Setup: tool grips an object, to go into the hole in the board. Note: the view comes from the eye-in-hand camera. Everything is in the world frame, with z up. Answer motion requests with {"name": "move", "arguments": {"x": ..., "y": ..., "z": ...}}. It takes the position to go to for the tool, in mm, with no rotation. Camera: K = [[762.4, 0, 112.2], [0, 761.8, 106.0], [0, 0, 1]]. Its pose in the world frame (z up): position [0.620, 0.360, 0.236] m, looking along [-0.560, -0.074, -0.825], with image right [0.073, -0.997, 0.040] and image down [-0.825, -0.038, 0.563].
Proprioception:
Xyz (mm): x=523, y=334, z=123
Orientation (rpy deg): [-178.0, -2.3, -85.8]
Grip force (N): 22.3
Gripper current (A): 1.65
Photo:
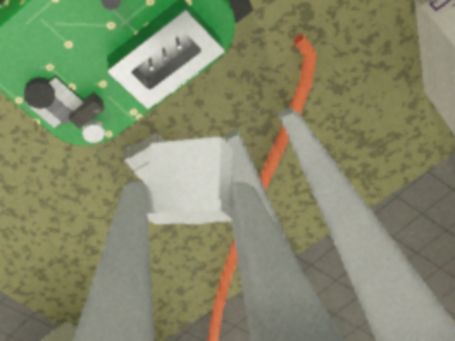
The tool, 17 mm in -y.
{"name": "move", "arguments": {"x": 523, "y": 317, "z": 123}}
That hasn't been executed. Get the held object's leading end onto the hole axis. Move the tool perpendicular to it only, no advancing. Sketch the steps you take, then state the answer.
Now at x=523, y=334, z=123
Move by x=2, y=3, z=0
x: 523 + 2 = 525
y: 334 + 3 = 337
z: 123 + 0 = 123
Answer: {"name": "move", "arguments": {"x": 525, "y": 337, "z": 123}}
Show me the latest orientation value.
[-178.0, -2.3, -85.8]
